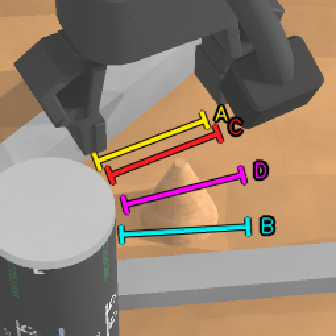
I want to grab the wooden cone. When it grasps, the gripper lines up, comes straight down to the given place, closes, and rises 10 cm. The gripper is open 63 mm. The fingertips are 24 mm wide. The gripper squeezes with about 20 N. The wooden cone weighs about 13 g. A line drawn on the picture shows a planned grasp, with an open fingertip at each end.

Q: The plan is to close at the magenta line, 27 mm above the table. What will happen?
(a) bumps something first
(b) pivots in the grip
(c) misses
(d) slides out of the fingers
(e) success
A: e
